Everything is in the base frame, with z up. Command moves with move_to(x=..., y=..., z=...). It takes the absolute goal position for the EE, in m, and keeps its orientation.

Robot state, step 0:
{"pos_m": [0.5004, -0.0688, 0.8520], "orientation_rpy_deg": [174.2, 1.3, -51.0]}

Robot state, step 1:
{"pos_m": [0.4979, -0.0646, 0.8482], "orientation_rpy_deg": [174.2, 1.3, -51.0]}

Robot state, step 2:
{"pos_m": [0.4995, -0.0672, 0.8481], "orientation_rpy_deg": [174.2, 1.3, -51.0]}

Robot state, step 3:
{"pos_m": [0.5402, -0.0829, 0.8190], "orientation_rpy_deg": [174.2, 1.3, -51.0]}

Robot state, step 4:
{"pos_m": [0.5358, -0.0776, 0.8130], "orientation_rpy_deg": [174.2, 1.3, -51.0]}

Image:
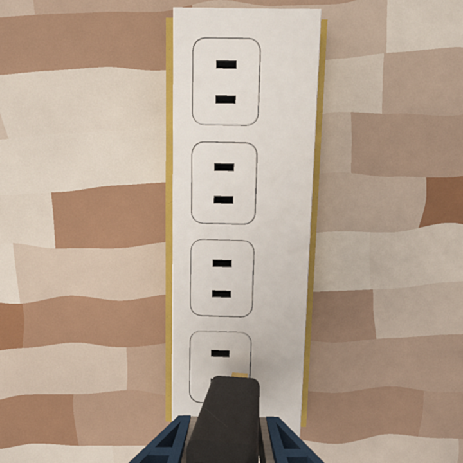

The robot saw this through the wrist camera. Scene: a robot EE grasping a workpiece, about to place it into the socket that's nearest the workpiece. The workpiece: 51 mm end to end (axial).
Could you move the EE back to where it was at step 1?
move_to(x=0.4979, y=-0.0646, z=0.8482)

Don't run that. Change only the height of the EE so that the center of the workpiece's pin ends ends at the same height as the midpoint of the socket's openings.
move_to(x=0.5358, y=-0.0776, z=0.8080)
